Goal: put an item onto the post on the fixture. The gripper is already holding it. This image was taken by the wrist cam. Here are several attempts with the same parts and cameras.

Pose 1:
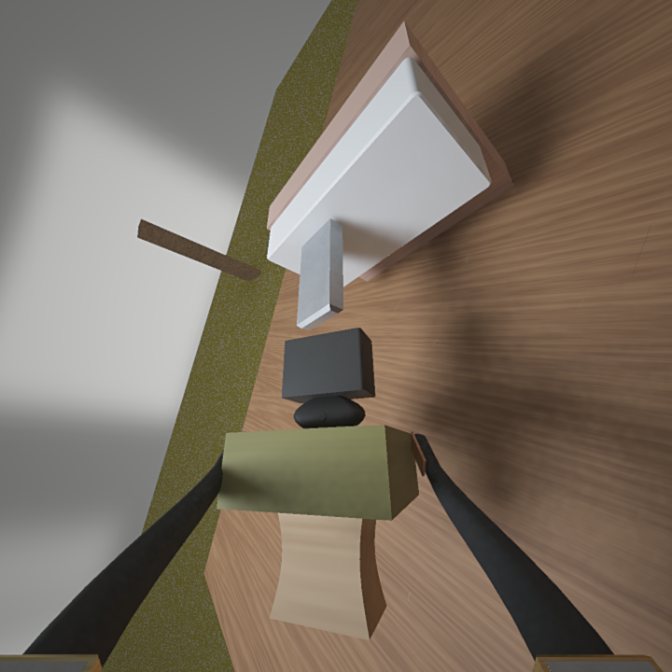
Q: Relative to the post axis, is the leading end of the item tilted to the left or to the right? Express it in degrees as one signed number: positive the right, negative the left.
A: -1
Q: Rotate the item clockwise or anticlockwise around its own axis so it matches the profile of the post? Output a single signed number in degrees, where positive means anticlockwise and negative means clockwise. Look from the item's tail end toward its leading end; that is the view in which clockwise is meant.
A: 28
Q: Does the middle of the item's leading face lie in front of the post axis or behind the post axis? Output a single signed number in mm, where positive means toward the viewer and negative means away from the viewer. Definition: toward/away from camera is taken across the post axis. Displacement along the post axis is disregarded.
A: 3
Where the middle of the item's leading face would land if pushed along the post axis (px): [328, 318]
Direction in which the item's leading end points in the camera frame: [-0.02, -0.92, 0.38]

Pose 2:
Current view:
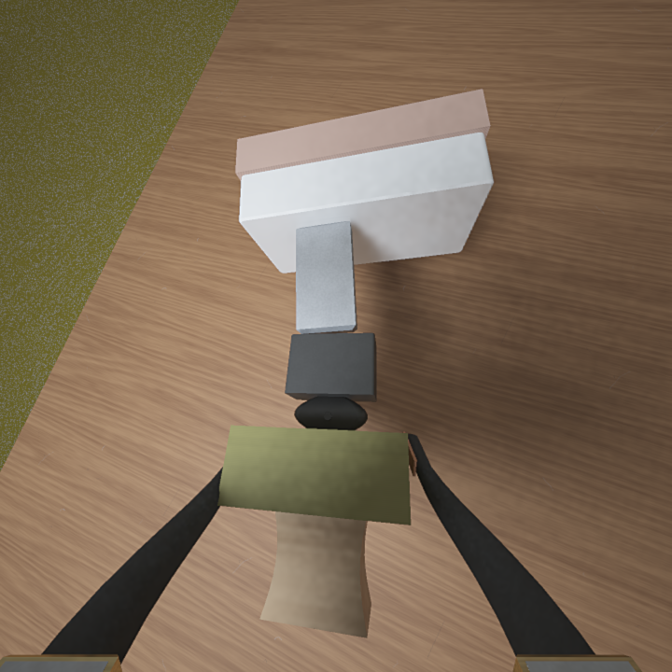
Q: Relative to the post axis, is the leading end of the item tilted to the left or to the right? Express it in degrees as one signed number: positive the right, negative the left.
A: 5
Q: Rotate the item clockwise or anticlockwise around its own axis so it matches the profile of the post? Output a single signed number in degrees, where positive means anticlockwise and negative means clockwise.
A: 0
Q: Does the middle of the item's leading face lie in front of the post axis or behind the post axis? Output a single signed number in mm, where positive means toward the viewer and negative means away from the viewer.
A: 0
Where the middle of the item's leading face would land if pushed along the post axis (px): [335, 332]
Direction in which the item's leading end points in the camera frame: [0.05, -0.93, 0.37]

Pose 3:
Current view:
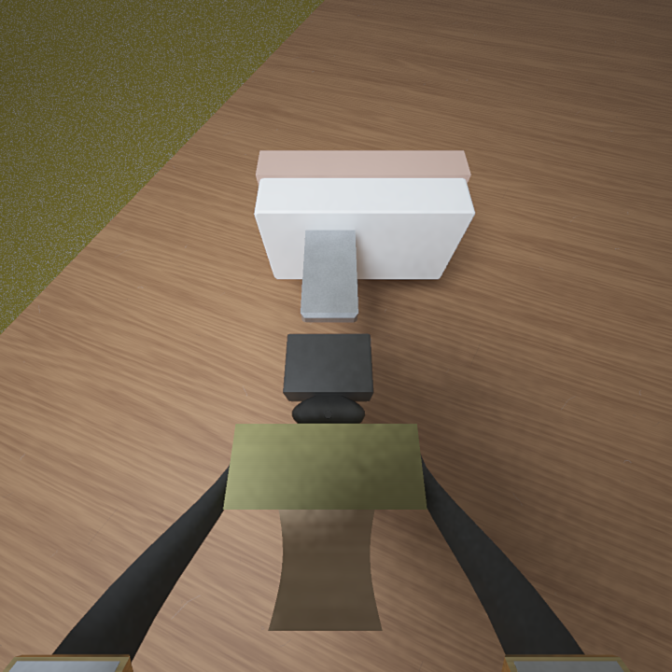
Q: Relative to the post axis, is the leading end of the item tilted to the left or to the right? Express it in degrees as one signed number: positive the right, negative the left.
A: 0
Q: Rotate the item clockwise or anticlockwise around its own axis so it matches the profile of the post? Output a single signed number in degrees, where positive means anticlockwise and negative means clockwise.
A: 0
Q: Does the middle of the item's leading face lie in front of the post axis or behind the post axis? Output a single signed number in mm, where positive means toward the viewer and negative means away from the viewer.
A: 0
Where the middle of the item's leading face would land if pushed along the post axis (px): [329, 320]
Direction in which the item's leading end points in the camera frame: [0.00, -0.91, 0.42]

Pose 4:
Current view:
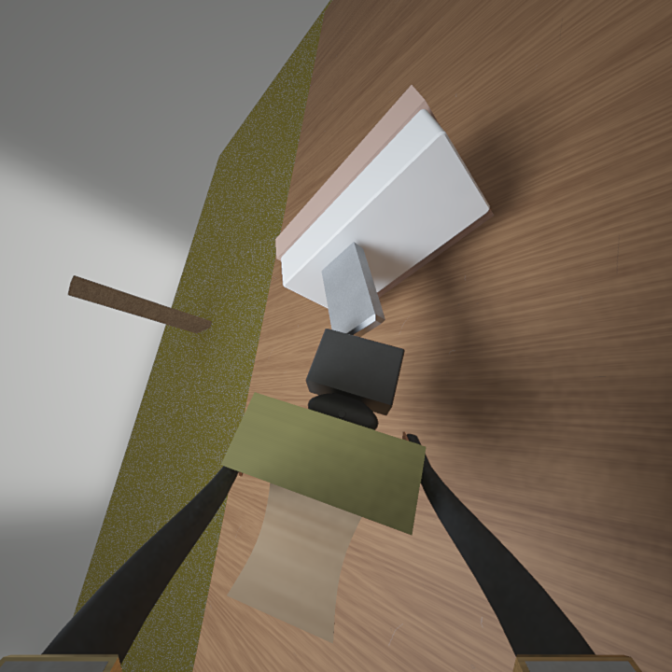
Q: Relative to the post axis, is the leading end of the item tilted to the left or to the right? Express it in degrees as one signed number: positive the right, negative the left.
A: 27
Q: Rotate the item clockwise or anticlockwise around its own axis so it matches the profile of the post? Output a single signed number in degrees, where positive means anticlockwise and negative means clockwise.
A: 45
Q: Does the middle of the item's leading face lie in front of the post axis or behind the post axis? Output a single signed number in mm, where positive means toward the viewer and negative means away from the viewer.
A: 2
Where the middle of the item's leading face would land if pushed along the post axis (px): [359, 331]
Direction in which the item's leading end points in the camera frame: [0.30, -0.84, 0.45]

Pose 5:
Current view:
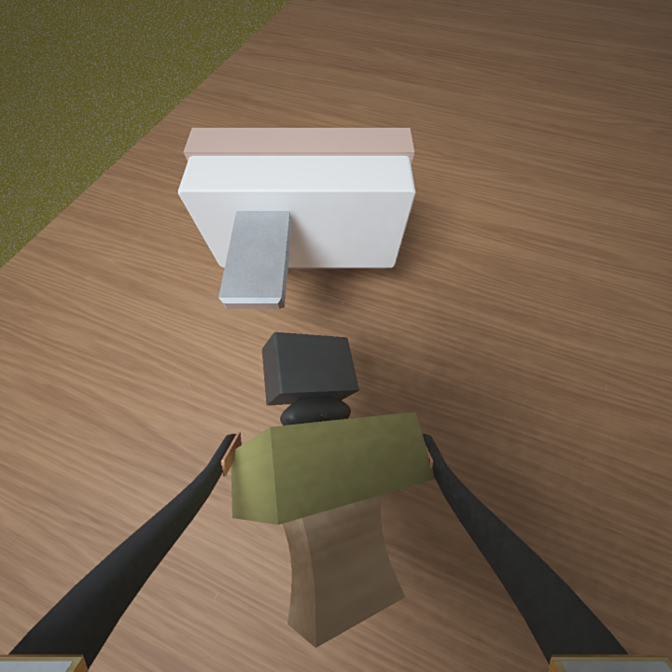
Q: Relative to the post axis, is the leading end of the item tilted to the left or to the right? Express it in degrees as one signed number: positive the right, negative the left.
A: -10
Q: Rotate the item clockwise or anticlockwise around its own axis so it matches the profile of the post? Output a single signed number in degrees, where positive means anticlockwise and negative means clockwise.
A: 30
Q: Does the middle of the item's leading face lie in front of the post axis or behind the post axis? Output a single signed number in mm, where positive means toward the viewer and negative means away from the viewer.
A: -6
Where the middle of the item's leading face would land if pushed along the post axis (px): [306, 318]
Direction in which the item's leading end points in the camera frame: [-0.18, -0.89, 0.41]

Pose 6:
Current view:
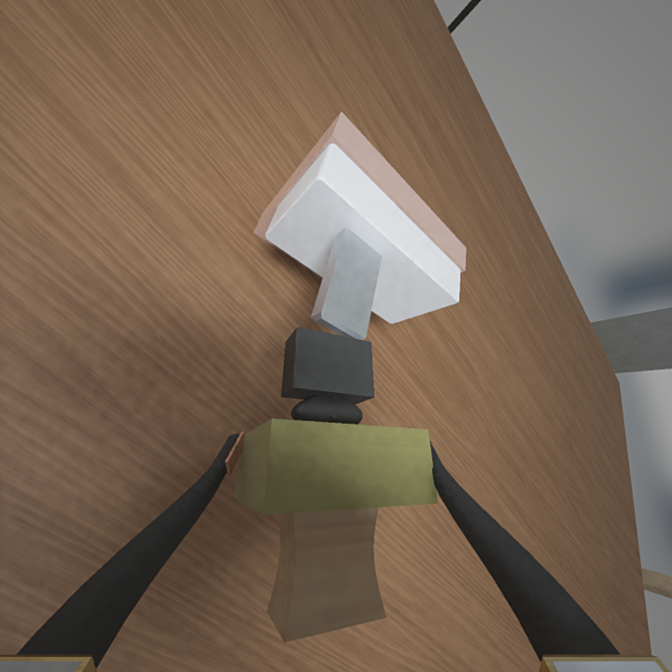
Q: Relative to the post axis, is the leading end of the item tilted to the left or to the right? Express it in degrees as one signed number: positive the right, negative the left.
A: -13
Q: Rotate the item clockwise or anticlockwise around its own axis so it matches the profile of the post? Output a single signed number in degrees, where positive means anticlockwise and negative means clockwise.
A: -13
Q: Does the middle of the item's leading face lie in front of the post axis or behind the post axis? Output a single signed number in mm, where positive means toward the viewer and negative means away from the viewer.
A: -2
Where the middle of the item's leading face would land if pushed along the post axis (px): [331, 331]
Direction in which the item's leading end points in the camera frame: [0.00, -0.91, 0.42]

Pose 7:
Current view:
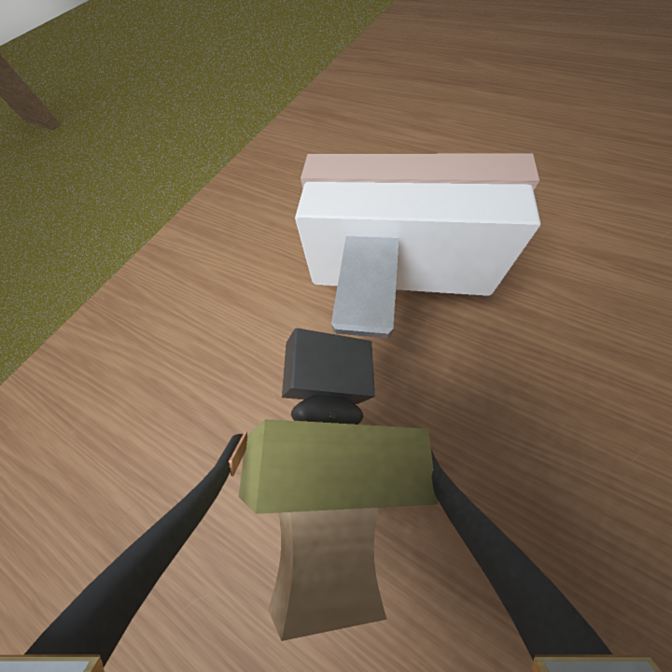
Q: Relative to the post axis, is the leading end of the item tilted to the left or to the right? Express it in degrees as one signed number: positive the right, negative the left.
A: -8
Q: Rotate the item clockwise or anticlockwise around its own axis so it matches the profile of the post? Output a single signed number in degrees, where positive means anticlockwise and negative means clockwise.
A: 27
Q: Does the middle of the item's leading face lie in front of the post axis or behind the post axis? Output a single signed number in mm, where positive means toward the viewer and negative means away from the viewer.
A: -5
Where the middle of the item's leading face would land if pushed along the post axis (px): [329, 334]
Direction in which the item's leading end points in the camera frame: [0.00, -0.91, 0.42]

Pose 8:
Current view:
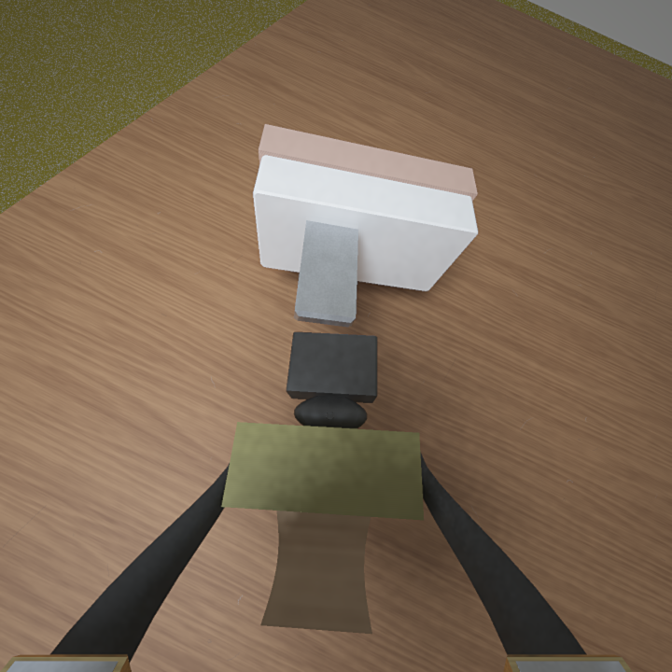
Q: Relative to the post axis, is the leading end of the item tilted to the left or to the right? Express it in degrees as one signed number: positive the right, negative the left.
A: 0
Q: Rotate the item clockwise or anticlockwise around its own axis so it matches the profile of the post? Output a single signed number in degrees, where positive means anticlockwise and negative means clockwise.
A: -10
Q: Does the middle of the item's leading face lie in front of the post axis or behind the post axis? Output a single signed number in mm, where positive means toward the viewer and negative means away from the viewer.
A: -5
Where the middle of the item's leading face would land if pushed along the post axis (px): [336, 327]
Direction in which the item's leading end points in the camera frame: [0.06, -0.92, 0.39]
